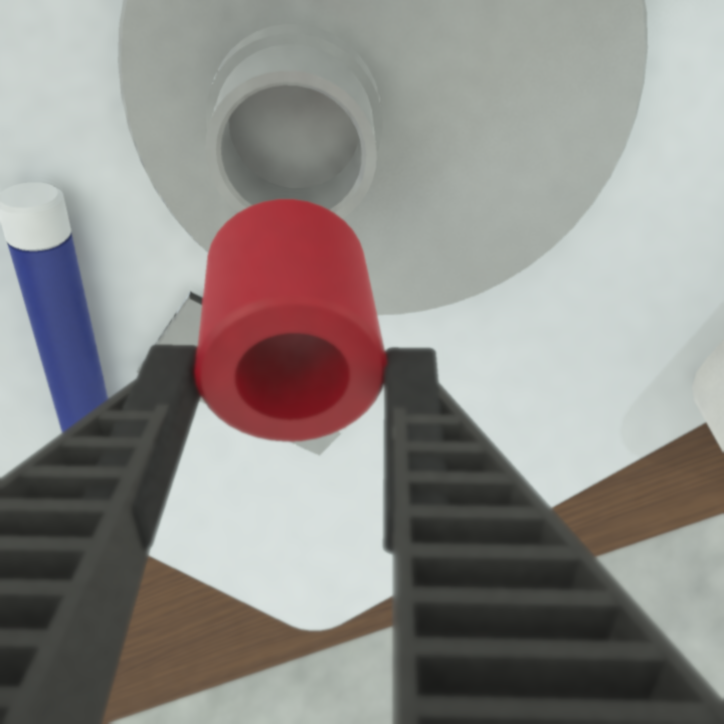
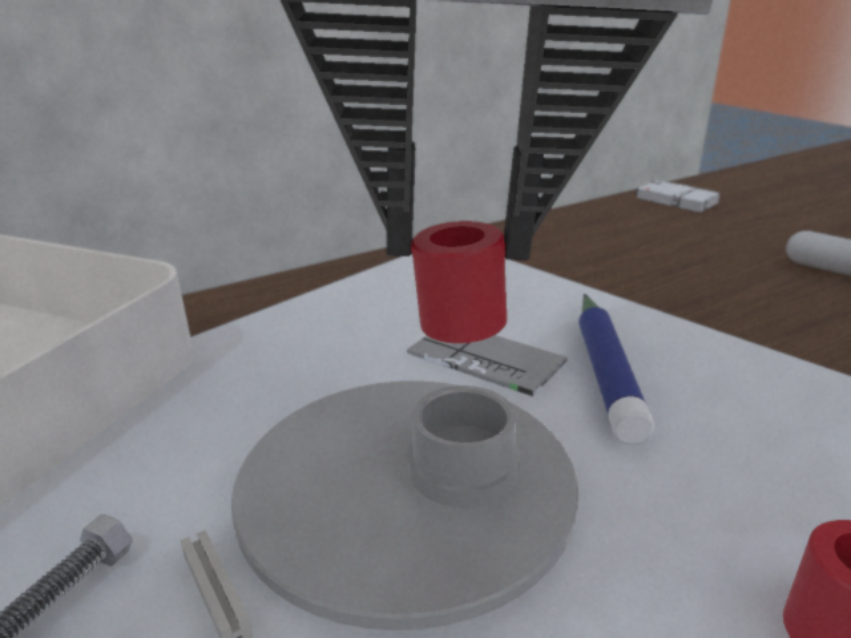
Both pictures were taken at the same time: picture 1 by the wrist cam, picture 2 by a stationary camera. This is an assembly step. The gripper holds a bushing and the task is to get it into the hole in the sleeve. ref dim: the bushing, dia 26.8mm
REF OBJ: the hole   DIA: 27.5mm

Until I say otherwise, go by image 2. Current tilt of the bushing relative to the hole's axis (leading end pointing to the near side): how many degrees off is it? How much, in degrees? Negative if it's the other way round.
-1
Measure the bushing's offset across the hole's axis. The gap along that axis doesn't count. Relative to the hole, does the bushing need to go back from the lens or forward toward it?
Forward toward the lens, 7 mm.
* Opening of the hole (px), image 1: x=291, y=157
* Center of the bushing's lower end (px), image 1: x=287, y=271
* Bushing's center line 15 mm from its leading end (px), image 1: x=289, y=323
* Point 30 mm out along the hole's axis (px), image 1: x=283, y=235
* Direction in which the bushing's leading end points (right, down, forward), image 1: [-0.11, -0.63, 0.77]
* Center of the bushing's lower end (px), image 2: x=463, y=321
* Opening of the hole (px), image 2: x=464, y=414
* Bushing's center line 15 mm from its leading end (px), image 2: x=460, y=277
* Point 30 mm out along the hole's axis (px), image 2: x=465, y=332
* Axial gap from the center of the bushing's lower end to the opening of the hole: 30 mm
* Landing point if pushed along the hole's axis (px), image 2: x=462, y=401
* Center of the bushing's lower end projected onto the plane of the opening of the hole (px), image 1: x=294, y=190
